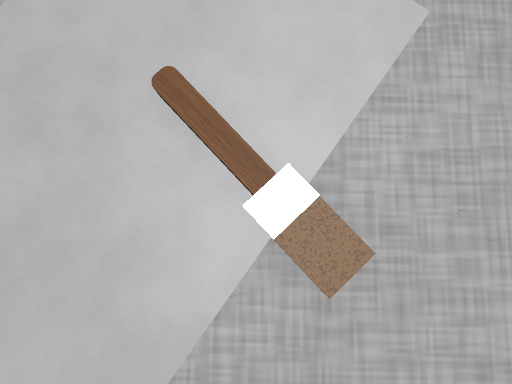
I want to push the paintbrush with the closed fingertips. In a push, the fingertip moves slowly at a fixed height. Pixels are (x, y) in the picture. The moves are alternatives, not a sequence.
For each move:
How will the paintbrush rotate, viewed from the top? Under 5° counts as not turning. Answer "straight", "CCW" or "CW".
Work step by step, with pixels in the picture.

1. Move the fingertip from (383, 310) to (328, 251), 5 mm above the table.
Center of mass: (265, 186)
The line of the push goes through the center of mass.
That leaves almost no lever to turn it.
Answer: straight

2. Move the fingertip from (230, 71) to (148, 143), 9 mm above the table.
Center of mass: (265, 186)
Looking along the push, its line passes 66 mm right of the center of mass.
Pushing on the right turns it counterclockwise.
Answer: CCW
